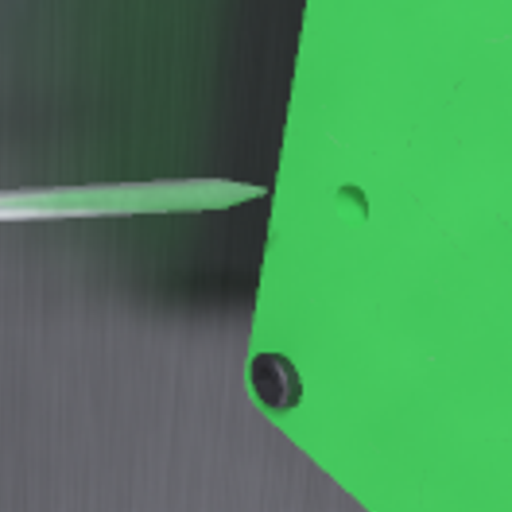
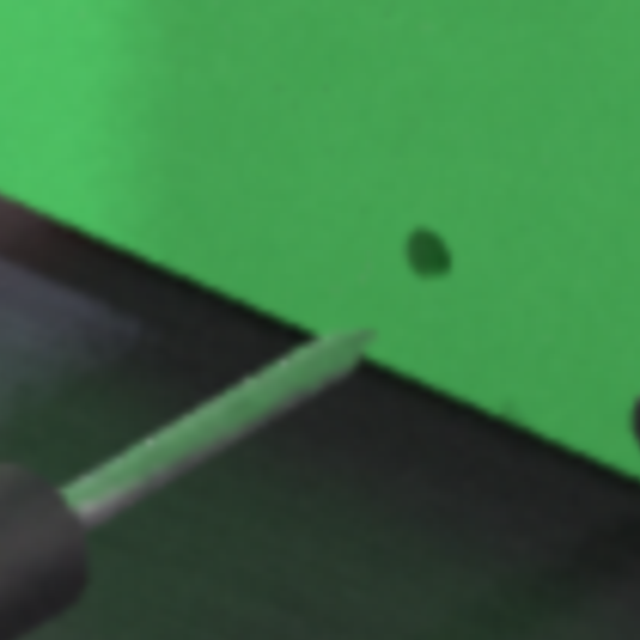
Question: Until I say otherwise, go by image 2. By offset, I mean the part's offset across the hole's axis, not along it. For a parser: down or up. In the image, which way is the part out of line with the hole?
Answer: down
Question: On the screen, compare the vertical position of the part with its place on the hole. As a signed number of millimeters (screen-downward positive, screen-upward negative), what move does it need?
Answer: -2.9 mm
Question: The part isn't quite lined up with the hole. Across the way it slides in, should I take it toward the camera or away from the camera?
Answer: toward
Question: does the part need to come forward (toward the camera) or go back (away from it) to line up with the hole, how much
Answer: forward, 2.6 mm
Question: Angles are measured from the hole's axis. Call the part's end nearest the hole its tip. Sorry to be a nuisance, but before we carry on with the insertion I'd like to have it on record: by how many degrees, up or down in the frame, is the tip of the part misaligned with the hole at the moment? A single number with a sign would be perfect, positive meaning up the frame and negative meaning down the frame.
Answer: +2°
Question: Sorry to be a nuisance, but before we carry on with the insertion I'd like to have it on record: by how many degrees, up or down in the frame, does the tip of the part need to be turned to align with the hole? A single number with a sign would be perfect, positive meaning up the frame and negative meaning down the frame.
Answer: -2°
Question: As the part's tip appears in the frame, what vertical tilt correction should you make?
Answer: Tip tilted down
